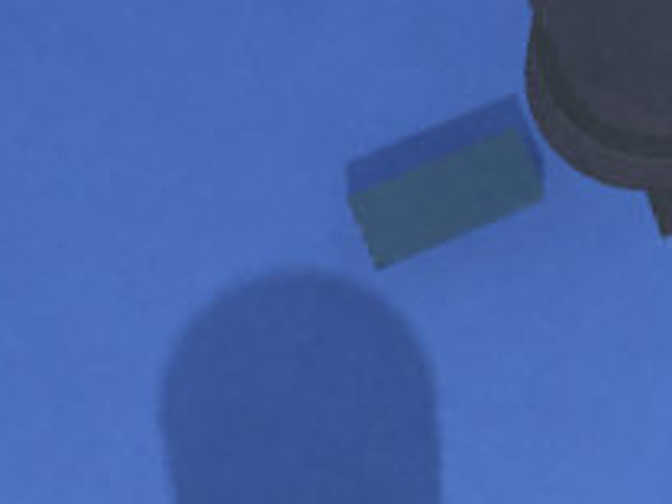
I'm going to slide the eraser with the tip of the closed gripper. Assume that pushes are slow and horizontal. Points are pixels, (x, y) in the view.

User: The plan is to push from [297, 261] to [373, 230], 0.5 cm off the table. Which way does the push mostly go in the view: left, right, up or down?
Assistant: right

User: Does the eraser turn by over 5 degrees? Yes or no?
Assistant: No
